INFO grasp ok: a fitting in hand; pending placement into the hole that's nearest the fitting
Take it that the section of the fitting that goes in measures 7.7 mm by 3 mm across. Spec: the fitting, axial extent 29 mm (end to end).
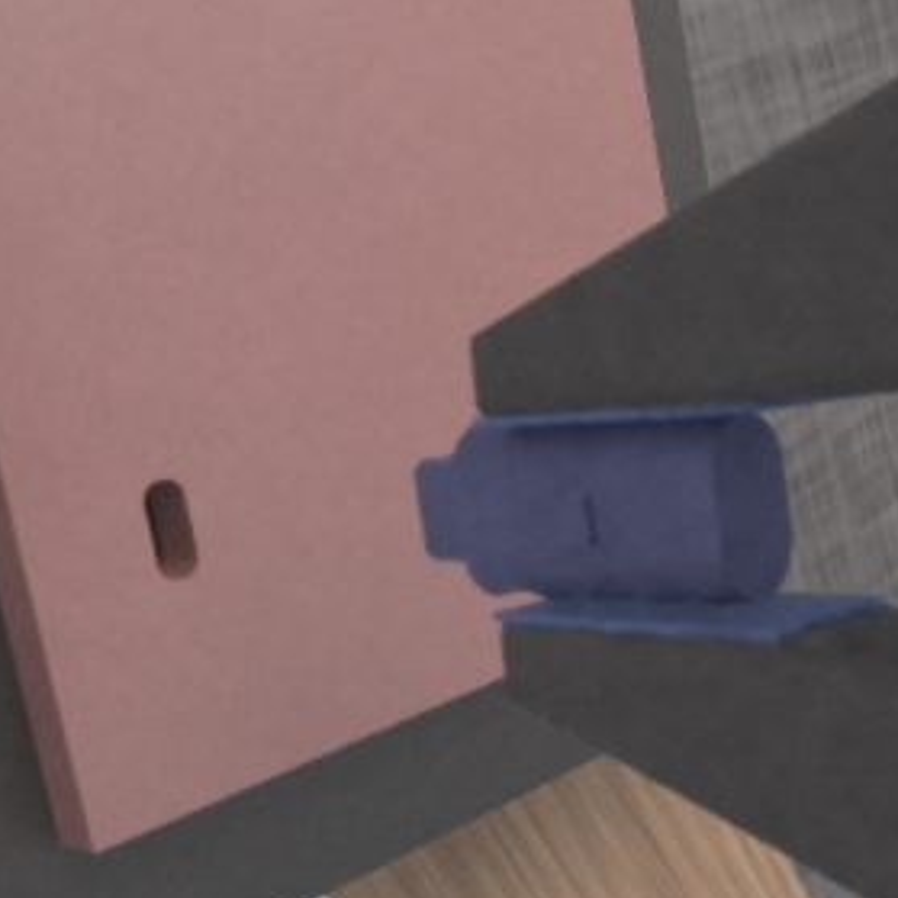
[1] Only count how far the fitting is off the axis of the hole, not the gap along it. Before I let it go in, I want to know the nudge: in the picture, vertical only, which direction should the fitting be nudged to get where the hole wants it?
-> Down
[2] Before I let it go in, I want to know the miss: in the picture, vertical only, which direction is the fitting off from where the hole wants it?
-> Up
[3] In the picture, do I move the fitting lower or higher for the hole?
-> Move it lower in the picture.
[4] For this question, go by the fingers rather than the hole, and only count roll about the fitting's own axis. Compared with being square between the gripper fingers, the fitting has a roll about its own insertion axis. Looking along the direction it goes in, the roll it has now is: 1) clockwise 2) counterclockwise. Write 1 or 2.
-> 2
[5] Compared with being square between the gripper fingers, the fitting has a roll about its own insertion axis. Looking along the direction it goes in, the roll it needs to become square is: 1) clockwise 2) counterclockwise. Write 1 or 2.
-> 1
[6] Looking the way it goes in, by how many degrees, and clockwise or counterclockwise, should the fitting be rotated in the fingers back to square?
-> It should be rotated 4° clockwise back to square.
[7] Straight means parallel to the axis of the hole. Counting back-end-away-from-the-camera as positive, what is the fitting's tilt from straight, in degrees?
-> 3 degrees
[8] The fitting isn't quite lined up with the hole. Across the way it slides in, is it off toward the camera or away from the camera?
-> away
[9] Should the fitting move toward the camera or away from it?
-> toward
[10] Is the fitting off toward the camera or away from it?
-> away
